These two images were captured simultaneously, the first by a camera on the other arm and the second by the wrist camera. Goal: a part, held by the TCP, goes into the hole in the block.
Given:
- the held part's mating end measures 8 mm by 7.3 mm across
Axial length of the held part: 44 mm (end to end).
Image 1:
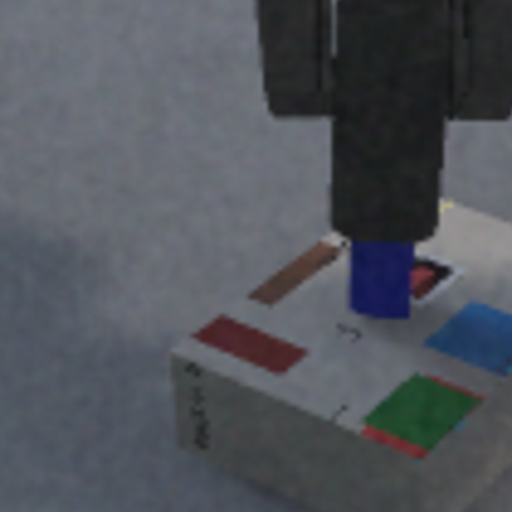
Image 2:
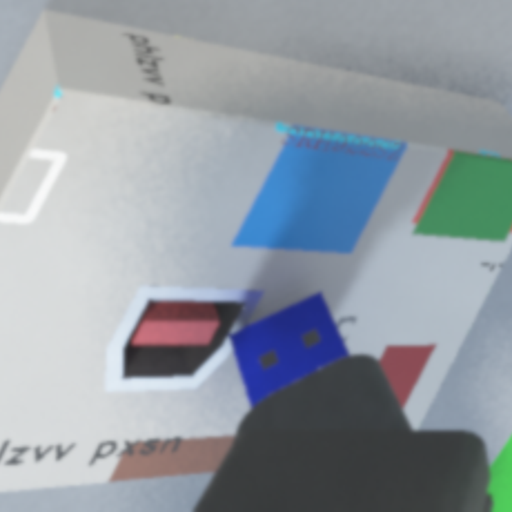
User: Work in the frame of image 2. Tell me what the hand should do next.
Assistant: Swing the part's tail end 3° away from the camera, pivoting on its tip. Twist it 36° clockwise, as seen from its tail end. Shift the part 7.4 mm left and 4.7 mm toward the camera. Then slide it straight in.
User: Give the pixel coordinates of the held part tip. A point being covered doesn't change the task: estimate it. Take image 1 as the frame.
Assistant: (378, 300)
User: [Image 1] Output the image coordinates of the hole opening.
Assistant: (412, 275)
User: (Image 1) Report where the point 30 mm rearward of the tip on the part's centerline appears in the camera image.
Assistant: (391, 80)
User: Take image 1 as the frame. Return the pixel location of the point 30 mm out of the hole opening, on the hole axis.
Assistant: (414, 60)
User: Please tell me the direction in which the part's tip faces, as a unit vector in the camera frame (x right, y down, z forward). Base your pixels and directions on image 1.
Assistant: [-0.13, 0.75, 0.65]
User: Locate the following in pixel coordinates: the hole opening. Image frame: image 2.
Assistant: (178, 338)
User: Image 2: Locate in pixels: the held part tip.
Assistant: (283, 340)
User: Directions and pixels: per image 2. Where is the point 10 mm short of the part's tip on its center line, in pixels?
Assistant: (310, 412)
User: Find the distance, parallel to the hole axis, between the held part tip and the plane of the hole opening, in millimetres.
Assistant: 1.3 mm
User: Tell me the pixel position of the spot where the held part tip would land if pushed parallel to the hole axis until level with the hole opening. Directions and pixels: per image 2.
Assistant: (279, 331)
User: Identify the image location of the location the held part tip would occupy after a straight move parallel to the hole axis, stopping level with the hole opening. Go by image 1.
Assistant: (378, 309)
